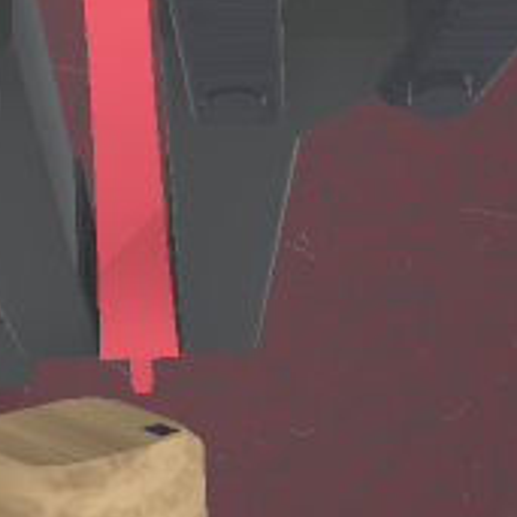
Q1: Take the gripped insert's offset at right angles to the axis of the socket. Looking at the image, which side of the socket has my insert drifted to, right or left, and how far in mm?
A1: Left, 2 mm
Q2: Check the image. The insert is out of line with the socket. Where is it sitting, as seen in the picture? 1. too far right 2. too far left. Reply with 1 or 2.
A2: 2
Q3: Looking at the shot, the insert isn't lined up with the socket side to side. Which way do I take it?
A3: Right
